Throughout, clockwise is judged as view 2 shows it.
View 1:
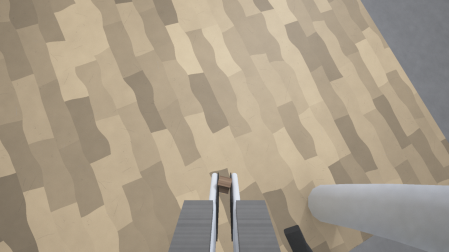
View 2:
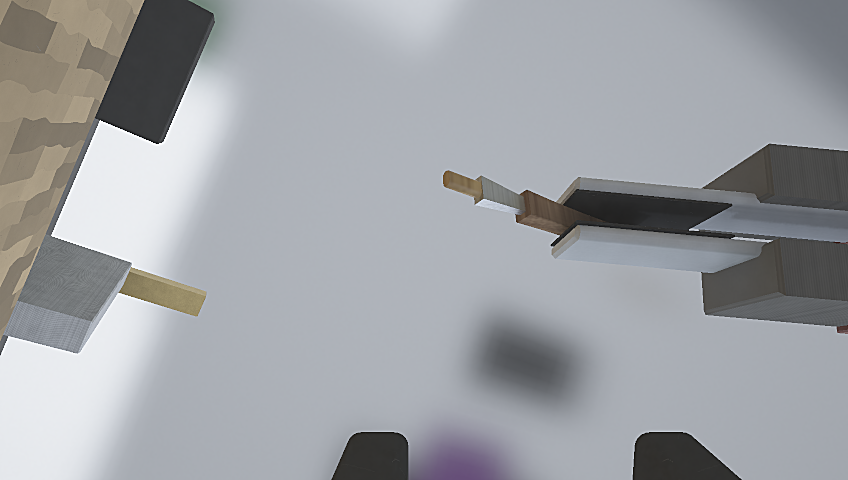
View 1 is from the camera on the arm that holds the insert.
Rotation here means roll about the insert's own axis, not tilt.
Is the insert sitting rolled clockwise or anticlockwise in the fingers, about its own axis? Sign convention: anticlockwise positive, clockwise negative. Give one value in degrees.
+13.2
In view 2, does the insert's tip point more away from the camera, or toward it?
toward
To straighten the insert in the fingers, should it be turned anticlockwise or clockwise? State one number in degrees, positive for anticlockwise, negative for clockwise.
-13.2
